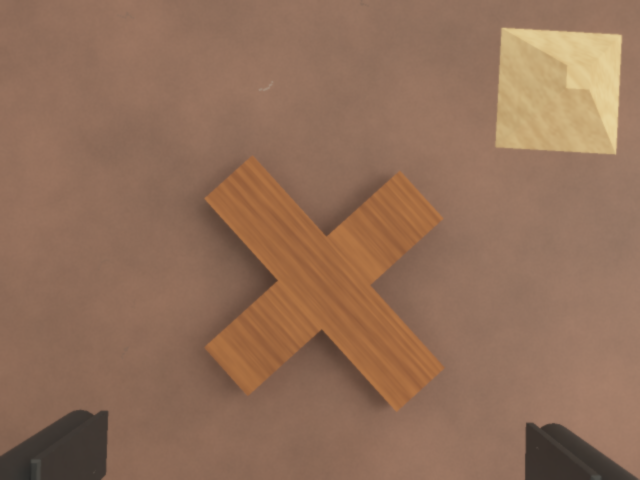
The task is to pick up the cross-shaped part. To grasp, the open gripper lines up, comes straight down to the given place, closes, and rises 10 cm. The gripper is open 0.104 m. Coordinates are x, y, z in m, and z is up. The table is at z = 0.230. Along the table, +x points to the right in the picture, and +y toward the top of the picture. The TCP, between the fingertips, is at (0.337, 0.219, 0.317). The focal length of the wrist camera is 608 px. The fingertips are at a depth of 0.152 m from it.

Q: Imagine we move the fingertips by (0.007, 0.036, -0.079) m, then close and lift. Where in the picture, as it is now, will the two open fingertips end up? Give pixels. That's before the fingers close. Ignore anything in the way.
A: (200, 283) and (473, 291)

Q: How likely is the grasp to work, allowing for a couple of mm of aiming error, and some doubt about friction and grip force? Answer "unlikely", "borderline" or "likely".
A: likely

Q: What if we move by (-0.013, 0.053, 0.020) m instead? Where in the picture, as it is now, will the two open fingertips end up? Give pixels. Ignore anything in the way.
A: (16, 224) and (491, 237)

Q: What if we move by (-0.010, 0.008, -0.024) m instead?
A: (102, 390) and (461, 400)

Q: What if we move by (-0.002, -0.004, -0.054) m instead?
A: (157, 405) and (465, 414)
